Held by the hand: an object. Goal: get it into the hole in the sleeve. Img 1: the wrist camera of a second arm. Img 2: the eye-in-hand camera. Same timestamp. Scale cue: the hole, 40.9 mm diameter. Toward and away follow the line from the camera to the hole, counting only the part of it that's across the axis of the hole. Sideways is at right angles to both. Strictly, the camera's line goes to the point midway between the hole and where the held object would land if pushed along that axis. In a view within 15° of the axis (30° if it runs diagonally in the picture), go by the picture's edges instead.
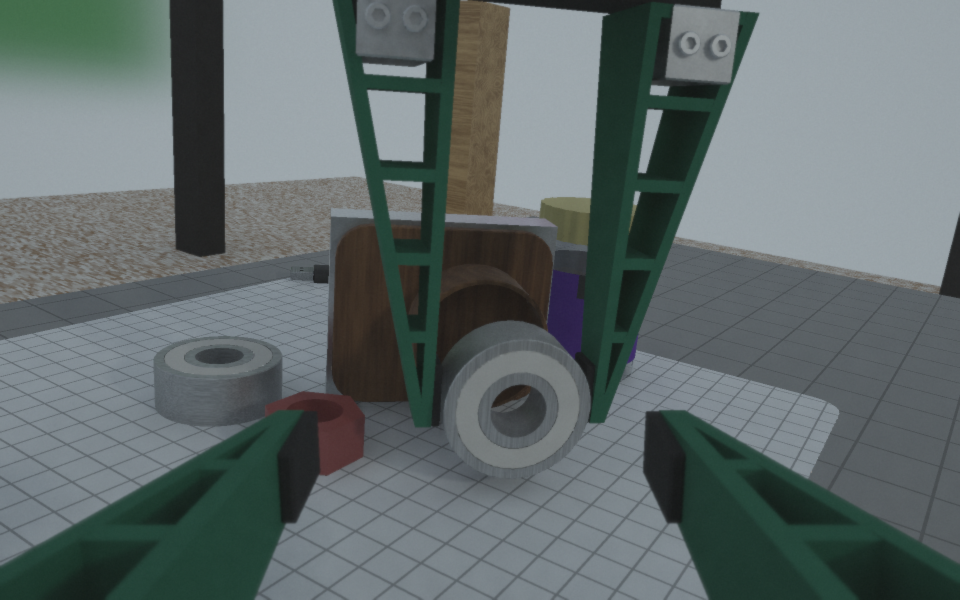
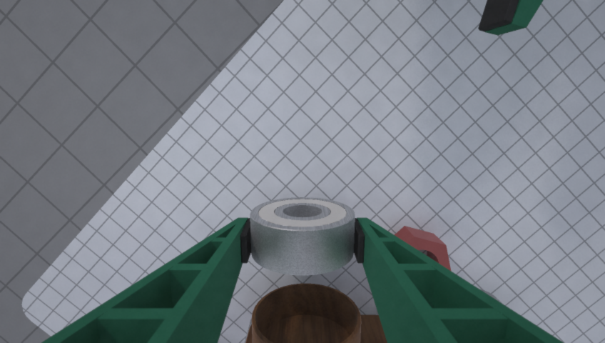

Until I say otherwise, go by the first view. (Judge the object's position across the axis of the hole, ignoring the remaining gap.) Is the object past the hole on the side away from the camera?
Yes
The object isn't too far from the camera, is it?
Yes, it is.
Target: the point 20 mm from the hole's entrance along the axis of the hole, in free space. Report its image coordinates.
(496, 370)
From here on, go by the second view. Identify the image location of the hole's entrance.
(306, 312)
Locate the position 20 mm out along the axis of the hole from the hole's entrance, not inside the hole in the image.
(306, 266)
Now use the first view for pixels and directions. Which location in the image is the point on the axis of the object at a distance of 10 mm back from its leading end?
(513, 402)
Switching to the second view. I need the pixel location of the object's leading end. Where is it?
(302, 249)
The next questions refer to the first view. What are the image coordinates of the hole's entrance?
(482, 346)
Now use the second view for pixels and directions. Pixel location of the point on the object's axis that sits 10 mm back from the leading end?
(302, 225)
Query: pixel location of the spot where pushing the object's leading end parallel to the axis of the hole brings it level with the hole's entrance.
(302, 307)
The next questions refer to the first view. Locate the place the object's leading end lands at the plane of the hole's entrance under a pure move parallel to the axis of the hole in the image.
(486, 355)
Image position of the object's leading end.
(505, 387)
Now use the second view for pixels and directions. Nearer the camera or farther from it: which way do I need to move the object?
Nearer the camera.
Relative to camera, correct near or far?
Near
